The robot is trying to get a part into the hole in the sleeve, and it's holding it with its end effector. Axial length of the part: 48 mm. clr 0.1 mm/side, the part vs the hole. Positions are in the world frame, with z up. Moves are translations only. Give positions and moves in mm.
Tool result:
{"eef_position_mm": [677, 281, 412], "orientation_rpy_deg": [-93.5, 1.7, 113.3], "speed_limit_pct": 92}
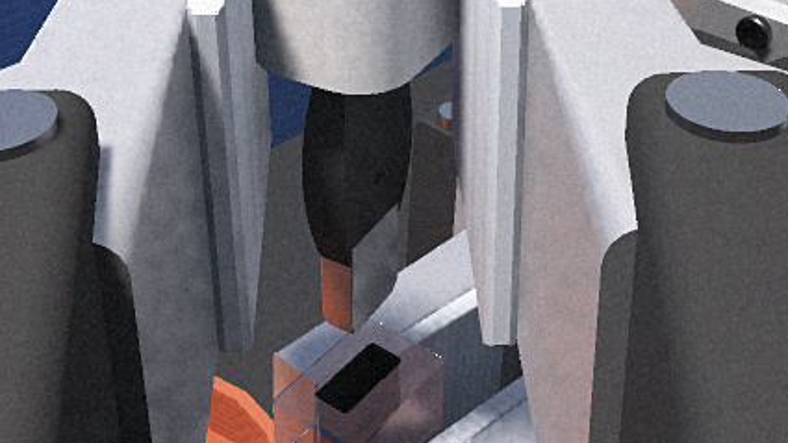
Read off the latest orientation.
[-93.5, 1.7, 113.3]
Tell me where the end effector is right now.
[677, 281, 412]
